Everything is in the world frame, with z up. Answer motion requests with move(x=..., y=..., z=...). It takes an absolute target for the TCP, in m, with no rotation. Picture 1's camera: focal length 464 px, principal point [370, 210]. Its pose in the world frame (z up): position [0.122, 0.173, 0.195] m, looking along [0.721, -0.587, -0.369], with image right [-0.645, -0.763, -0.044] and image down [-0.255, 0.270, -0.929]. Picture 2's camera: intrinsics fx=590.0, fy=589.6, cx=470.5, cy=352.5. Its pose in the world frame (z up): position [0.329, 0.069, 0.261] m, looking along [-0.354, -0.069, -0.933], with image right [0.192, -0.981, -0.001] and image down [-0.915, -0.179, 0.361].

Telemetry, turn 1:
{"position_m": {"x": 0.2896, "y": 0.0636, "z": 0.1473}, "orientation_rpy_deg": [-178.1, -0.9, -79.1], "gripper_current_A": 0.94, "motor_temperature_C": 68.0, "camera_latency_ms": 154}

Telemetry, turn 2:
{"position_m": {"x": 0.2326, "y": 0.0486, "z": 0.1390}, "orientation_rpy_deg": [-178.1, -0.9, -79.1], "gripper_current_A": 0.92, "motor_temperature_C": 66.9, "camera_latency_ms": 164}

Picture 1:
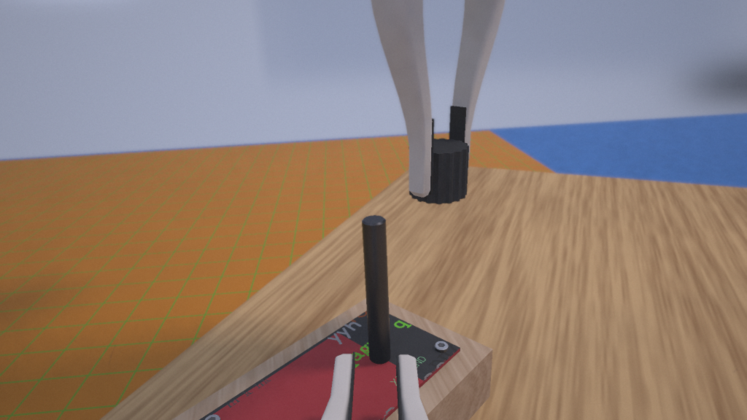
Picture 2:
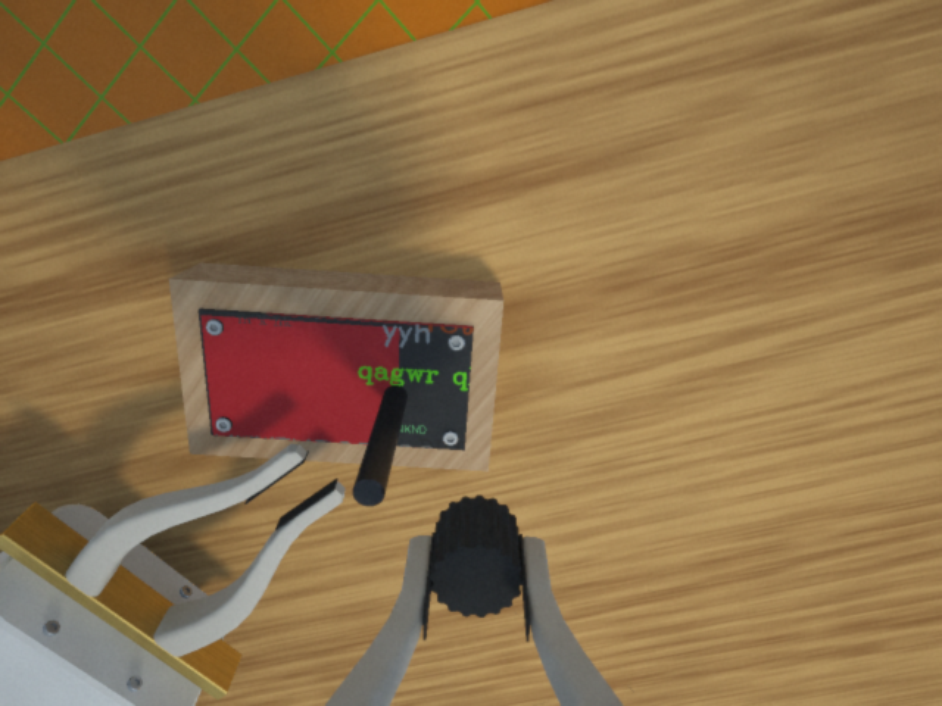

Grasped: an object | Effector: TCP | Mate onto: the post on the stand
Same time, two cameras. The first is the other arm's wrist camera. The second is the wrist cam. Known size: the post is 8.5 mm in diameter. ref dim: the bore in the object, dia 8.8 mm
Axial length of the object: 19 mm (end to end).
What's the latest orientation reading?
[-178.1, -0.9, -79.1]
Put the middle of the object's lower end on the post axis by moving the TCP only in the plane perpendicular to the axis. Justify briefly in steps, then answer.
Now at {"x": 0.2326, "y": 0.0486, "z": 0.1390}
Move by {"x": 0.0034, "y": 0.0292, "z": 0.0000}
x: 0.2326 + 0.0034 = 0.2360
y: 0.0486 + 0.0292 = 0.0778
z: 0.1390 + 0.0000 = 0.1390
Answer: move(x=0.2360, y=0.0778, z=0.1390)
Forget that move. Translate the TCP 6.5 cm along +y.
move(x=0.2326, y=0.1136, z=0.1390)
